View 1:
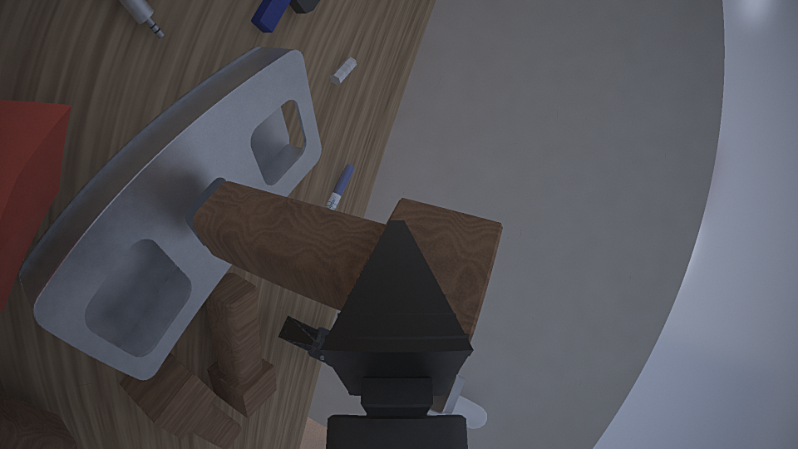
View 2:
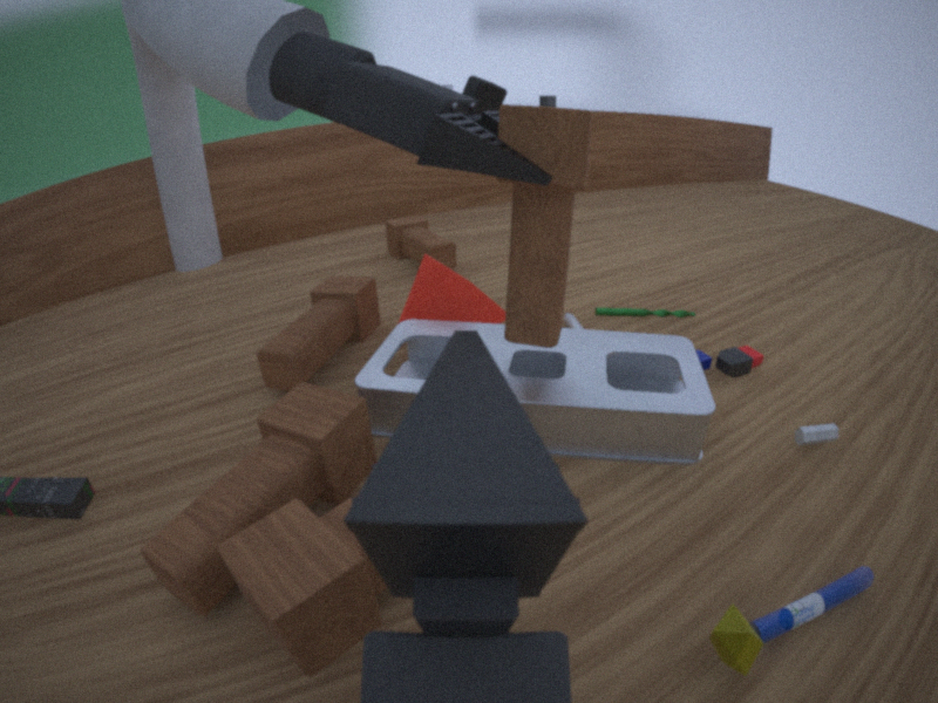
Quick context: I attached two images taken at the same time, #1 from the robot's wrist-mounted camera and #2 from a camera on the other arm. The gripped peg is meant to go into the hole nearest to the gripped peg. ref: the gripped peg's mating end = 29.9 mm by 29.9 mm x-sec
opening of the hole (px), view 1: x=214, y=213
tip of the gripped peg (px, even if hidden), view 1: x=220, y=218
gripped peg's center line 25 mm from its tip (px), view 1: x=256, y=232
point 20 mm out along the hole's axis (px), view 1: x=238, y=225
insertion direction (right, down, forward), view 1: [-0.90, -0.33, 0.27]
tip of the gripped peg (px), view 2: x=533, y=335
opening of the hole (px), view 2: x=538, y=363
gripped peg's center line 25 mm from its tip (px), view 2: x=536, y=293
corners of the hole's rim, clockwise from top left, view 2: x=514, y=348, x=567, y=352, x=564, y=379, x=506, y=375
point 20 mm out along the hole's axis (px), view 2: x=539, y=331
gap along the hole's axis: 13.8 mm
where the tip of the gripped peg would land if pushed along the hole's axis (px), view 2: x=532, y=357
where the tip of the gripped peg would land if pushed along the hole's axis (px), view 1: x=203, y=209
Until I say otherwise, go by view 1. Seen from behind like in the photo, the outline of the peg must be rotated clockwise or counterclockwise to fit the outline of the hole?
counterclockwise
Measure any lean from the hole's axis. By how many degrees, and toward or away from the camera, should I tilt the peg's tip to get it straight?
2 degrees, toward the camera.
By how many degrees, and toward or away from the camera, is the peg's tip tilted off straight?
2 degrees, away from the camera.
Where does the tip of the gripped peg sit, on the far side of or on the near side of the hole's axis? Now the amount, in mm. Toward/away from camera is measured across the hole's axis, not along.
near side, 7.8 mm
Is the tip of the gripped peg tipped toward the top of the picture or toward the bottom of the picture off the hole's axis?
down
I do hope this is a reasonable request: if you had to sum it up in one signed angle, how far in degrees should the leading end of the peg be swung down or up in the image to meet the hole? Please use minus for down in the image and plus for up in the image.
+4°
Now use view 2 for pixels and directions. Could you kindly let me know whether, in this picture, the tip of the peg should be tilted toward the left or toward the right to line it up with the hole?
The tip should be tilted toward the right.
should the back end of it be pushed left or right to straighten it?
left
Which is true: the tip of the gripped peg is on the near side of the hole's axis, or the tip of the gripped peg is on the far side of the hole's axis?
far side
